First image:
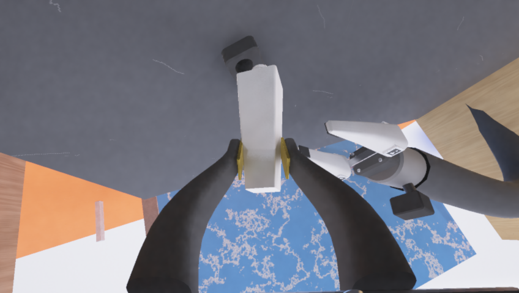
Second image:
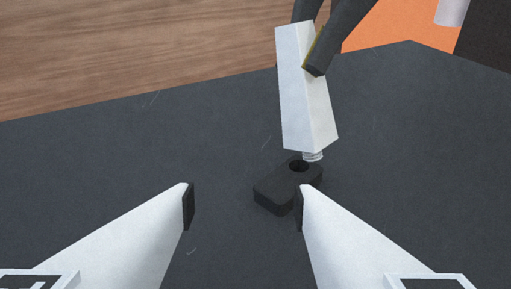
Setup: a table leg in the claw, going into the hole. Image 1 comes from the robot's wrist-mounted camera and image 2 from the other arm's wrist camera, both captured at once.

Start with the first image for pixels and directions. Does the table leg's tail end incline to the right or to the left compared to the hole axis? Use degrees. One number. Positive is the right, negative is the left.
-17
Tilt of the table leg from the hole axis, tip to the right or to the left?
Right
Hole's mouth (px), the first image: [244, 66]
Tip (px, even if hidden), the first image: [260, 70]
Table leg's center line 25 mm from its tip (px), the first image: [261, 95]
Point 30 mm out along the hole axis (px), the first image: [255, 92]
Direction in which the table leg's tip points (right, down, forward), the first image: [-0.02, -0.94, 0.35]
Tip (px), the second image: [312, 157]
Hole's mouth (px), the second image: [299, 165]
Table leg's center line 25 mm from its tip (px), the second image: [308, 128]
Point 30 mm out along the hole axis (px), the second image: [300, 136]
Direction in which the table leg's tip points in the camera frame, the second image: [0.19, 0.92, 0.33]
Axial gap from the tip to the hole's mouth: 1.4 cm
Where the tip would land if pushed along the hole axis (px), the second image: [311, 170]
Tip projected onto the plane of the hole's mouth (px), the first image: [255, 59]
